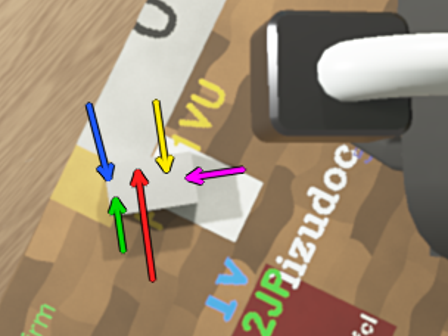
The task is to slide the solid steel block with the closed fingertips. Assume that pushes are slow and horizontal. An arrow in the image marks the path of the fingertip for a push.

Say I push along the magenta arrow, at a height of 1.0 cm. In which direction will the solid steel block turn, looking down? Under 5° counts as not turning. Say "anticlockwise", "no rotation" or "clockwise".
no rotation
